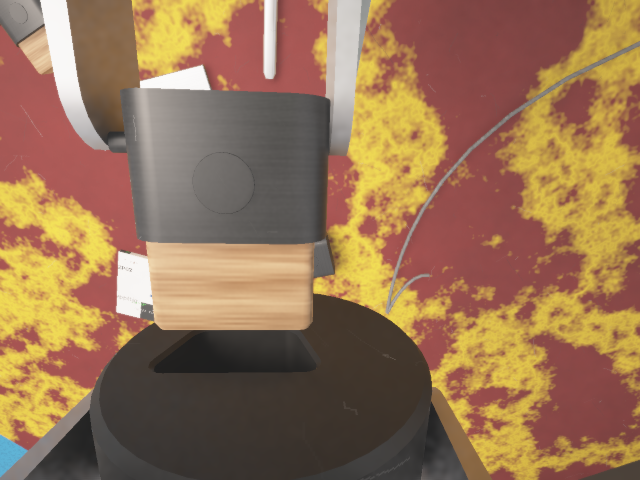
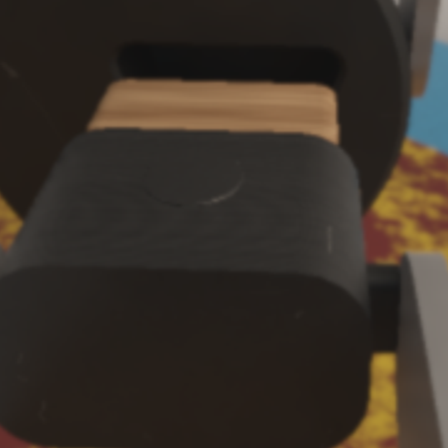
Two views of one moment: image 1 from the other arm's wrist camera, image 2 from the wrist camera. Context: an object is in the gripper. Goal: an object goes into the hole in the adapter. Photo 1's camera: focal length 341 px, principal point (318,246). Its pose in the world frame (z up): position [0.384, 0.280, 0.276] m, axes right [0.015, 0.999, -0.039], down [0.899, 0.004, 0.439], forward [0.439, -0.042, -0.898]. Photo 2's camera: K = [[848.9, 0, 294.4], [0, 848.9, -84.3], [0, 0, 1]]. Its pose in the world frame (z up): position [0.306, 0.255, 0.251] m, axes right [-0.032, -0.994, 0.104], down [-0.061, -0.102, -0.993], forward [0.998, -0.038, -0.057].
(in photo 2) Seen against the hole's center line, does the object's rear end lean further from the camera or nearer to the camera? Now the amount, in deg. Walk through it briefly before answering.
If it were straight, the object would be seen about 29° from end-on
It's seen about 29° from end-on
Its rear end leans 29 - 29 = 0°
Final answer: 0 degrees
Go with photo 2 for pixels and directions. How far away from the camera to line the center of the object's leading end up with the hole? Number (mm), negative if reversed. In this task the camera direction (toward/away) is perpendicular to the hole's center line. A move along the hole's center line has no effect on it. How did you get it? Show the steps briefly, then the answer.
Photo 2: leading end at (222,129), hole at (227,103)
Photo 1: leading end at (240,313), hole at (241,346)
Let g be the gap along the axis, d the offset away from photo 2's camera, and s the offset to the right in photo 2
s ≈ 0.0 mm
In photo 2 it looks 4.0 mm out along the axis: 0.46 g + 0.89 d = 4.0
In photo 1 it looks 7.5 mm out along the axis: 0.86 g + 0.48 d + 0.19 s = 7.5
Solving: g = 8.7 mm, d = 0.0 mm
Final answer: 0.0
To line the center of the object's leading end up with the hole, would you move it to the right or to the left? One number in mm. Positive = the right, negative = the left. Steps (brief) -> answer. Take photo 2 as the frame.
Leading end at (222,129), hole at (227,103)
Gap along the axis ≈ 8.8 mm
Pushed straight in, it lands at (227,103)
Its miss has a component of 0.2 px to the left
Scale that way ≈ 6.15 px/mm
Offset = 0.2 / 6.15 = 0.0 mm
Final answer: 0.0
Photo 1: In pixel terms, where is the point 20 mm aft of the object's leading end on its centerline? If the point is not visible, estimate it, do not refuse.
(237,231)
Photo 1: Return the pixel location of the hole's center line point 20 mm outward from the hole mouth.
(238,268)
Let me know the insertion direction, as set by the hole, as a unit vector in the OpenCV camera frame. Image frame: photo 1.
[-0.02, 0.97, 0.26]
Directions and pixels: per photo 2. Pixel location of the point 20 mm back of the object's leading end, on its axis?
(206,205)
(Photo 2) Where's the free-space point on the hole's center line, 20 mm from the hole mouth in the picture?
(214,169)
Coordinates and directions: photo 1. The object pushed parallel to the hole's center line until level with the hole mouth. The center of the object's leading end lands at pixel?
(241,346)
